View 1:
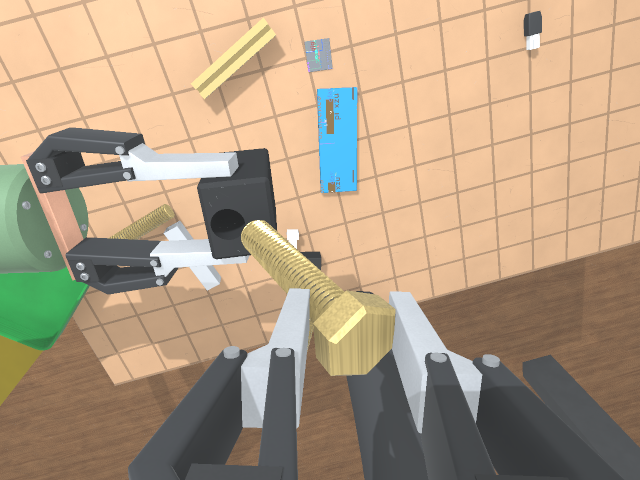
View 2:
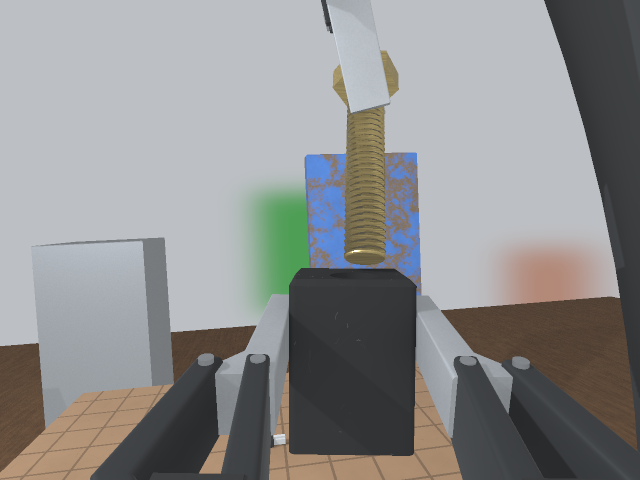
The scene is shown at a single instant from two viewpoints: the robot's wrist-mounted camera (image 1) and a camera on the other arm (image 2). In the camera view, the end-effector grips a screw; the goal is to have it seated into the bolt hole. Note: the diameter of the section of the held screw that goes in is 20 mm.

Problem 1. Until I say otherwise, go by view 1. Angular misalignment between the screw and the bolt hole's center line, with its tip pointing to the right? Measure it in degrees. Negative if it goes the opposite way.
-23.1
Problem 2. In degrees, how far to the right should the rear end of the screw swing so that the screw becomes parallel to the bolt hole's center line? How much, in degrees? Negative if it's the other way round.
-23.1
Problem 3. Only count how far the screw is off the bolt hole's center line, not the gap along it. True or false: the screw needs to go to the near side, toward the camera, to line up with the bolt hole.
True
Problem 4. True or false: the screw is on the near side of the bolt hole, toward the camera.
False
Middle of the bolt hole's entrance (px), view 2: [354, 275]
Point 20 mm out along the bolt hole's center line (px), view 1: [225, 239]
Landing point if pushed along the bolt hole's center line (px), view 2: [364, 270]
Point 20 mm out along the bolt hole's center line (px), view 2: [354, 227]
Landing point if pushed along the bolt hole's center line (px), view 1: [256, 230]
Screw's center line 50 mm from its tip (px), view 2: [365, 164]
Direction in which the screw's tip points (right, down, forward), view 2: [-0.04, 0.93, -0.35]
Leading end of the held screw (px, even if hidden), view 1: [255, 234]
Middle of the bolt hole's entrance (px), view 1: [228, 224]
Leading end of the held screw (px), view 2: [364, 259]
